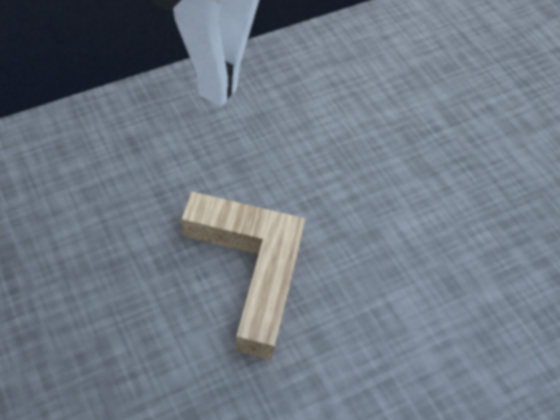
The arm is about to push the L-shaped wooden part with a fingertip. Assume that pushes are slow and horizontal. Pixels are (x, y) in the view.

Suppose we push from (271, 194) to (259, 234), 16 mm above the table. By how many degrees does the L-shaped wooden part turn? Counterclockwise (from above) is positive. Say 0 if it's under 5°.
0
